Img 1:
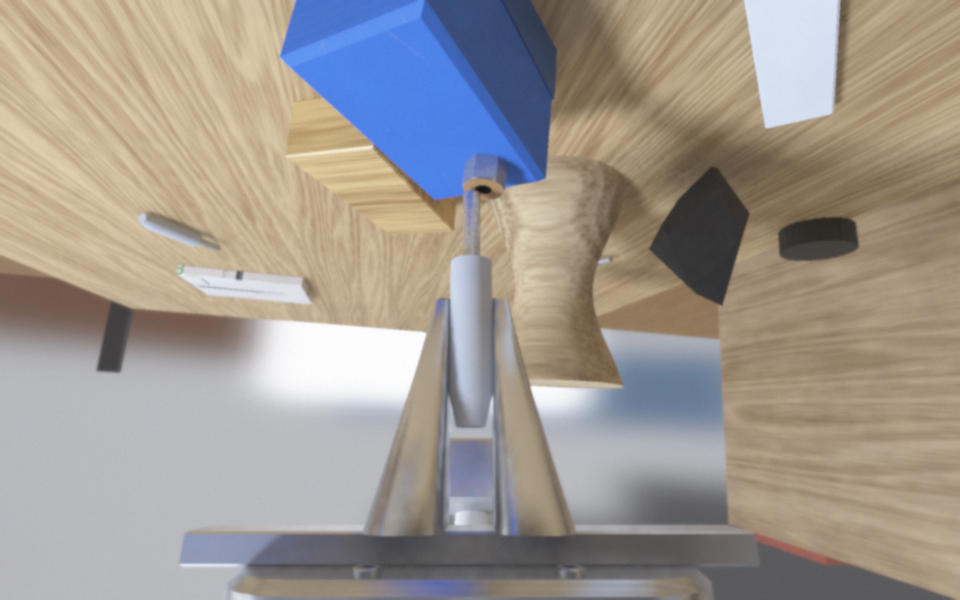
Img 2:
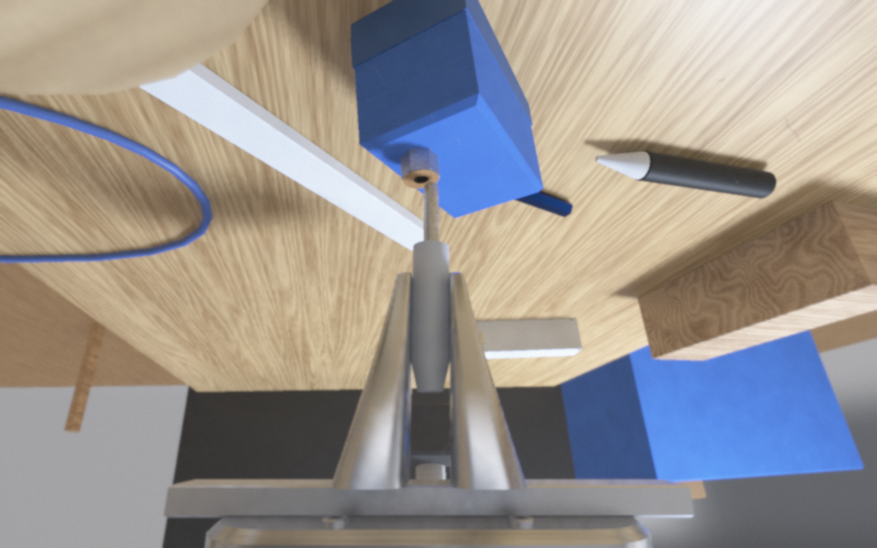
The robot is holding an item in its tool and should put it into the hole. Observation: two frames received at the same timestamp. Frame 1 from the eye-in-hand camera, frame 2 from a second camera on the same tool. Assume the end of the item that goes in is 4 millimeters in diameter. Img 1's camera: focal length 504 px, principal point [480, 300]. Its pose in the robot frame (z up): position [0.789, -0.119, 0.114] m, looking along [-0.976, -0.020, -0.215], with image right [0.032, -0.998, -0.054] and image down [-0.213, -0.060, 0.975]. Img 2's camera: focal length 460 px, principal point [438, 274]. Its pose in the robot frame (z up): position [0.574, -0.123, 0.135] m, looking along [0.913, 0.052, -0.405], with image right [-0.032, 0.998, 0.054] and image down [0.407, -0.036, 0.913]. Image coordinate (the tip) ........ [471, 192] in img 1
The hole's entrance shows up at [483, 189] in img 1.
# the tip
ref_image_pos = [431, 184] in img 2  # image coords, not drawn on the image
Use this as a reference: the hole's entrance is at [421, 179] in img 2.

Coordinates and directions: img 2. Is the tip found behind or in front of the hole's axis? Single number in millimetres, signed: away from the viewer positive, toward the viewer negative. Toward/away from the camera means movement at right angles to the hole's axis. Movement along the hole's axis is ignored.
0.7
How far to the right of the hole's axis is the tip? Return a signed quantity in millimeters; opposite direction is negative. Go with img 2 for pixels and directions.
2.6
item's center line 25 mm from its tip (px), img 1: [471, 292]
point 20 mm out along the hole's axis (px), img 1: [474, 266]
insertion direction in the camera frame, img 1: [0.11, -0.94, 0.31]
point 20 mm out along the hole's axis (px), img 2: [428, 248]
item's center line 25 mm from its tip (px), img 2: [430, 272]
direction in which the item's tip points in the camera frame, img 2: [0.00, -0.95, 0.31]
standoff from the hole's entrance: 1.5 mm
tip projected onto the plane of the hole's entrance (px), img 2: [430, 179]
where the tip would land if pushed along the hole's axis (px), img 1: [472, 187]
